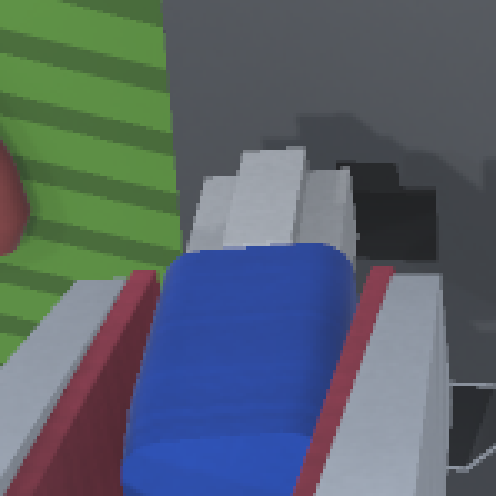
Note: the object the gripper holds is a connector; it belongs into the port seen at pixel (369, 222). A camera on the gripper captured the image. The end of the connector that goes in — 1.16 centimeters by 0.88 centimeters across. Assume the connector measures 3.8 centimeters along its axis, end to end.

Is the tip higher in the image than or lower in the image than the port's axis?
Higher
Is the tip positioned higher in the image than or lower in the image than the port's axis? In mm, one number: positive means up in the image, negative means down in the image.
+6
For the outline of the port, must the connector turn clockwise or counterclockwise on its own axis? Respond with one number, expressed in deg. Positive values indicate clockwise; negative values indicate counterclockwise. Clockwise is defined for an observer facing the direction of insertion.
+2
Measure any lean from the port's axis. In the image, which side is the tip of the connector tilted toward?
Left
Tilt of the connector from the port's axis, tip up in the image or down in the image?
Up
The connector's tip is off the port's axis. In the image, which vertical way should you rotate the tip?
Down
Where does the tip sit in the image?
(282, 205)
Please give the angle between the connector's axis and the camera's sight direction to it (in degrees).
31°
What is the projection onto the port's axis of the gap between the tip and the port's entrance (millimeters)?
11 mm
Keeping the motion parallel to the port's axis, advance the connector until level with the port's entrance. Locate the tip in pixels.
(315, 158)
